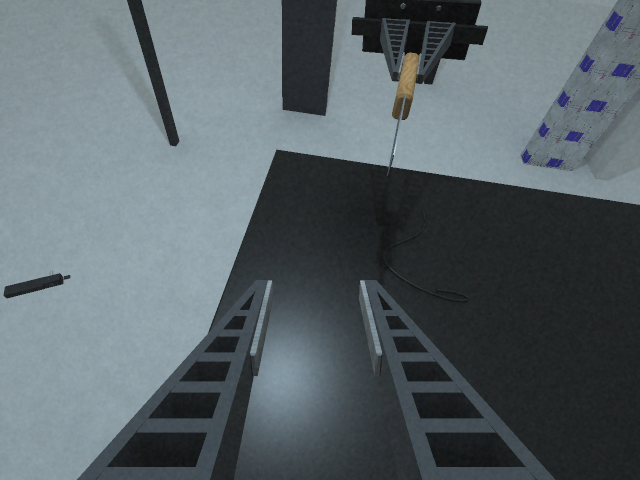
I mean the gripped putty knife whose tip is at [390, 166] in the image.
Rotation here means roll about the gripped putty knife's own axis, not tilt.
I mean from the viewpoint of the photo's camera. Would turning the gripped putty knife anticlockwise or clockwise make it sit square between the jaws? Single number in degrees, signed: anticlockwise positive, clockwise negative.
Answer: +4.2
